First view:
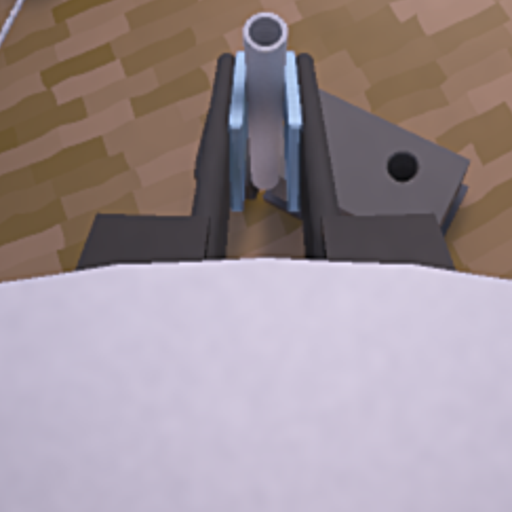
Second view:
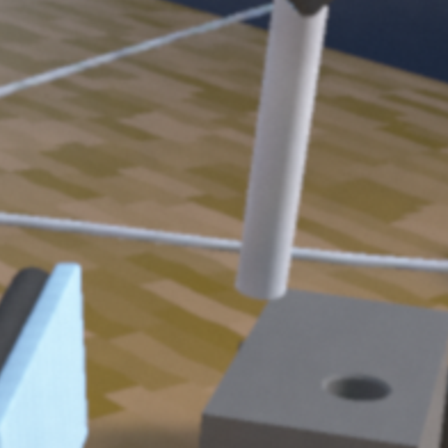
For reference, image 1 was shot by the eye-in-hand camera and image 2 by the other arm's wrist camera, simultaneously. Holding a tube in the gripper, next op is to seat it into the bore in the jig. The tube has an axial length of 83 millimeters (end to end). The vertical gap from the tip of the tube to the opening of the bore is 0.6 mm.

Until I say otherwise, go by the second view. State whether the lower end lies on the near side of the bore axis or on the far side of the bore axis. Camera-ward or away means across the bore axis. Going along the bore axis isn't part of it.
Far side

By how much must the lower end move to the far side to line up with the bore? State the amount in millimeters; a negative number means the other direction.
-33.2

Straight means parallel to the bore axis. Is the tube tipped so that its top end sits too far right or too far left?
right

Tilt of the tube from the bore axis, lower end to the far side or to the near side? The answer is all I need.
Far side

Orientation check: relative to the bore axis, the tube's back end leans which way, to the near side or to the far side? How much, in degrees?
Near side, 7°
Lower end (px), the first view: [265, 176]
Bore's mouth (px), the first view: [402, 167]
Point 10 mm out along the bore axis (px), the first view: [403, 155]
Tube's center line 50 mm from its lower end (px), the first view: [265, 106]
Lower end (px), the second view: [260, 287]
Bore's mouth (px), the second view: [356, 387]
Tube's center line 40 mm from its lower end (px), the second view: [296, 35]
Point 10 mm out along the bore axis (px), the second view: [364, 315]
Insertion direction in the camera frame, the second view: [-0.10, 0.97, 0.22]
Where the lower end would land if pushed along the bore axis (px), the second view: [260, 291]
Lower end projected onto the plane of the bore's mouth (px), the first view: [265, 177]
